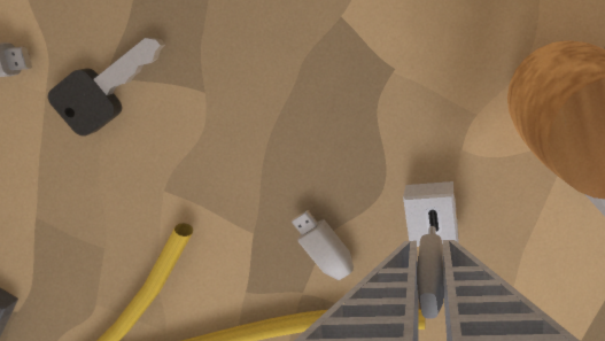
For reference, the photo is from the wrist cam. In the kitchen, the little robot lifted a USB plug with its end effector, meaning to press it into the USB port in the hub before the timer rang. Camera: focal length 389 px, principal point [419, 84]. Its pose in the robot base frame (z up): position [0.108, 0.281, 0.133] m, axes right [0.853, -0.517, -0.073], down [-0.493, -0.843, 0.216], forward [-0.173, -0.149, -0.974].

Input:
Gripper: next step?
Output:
It's lined up and straight, so push it straight in.

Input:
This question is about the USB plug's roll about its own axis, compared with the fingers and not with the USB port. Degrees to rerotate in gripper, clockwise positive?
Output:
+5°

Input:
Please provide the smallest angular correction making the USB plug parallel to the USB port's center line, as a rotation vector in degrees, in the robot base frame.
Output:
[0, 0, 0]

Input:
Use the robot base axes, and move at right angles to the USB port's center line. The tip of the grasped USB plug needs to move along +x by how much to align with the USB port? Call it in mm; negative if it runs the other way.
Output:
0.0

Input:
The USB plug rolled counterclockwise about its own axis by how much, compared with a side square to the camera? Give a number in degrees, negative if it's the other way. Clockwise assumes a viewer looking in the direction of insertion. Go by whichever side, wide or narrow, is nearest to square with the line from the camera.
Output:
9

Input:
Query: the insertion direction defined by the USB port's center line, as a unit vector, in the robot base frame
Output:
[0.00, 0.00, -1.00]

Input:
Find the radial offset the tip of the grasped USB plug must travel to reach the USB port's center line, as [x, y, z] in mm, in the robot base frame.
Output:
[0.0, 0.2, 0.0]
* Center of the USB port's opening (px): [433, 220]
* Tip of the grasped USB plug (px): [433, 237]
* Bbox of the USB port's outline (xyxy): [428, 209, 438, 232]
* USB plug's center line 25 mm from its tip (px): [429, 292]
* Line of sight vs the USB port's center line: 32°
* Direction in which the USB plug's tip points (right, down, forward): [0.07, -0.21, 0.98]
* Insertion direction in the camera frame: [0.07, -0.22, 0.97]
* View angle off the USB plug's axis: 34°
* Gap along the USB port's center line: 9.2 mm
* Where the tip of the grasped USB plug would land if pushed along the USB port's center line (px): [433, 221]
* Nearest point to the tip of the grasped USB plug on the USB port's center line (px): [432, 236]
